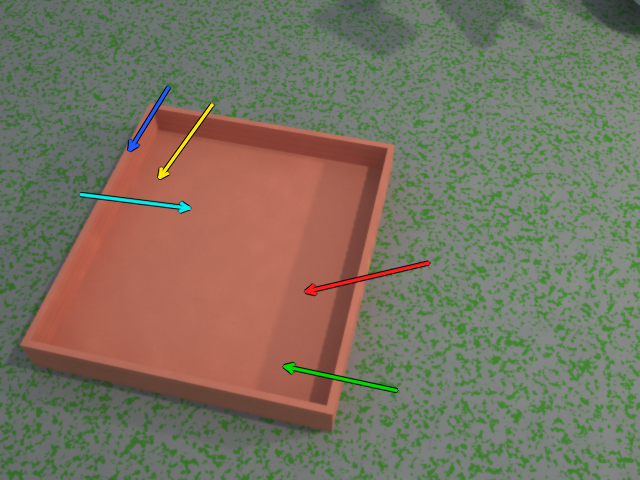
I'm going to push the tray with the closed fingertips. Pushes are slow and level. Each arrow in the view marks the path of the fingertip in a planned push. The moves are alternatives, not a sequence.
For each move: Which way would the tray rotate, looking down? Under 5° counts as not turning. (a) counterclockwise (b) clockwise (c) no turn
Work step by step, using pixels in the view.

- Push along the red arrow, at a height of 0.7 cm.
Center of mass: (229, 251)
Path: (428, 263) to (306, 291)
Looking along the push, its line passes 4.1 cm left of the center of mass.
Pushing on the left turns it clockwise.
Answer: b

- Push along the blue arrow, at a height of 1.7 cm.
Center of mass: (229, 251)
Path: (168, 87) to (129, 149)
Looking along the push, its line passes 9.0 cm right of the center of mass.
Pushing on the right turns it counterclockwise.
Answer: a

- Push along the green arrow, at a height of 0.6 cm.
Center of mass: (229, 251)
Path: (396, 390) to (285, 366)
Looking along the push, its line passes 6.8 cm left of the center of mass.
Pushing on the left turns it clockwise.
Answer: b

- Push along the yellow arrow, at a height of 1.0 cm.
Center of mass: (229, 251)
Path: (212, 104) to (159, 177)
Looking along the push, its line passes 6.8 cm right of the center of mass.
Pushing on the right turns it counterclockwise.
Answer: a
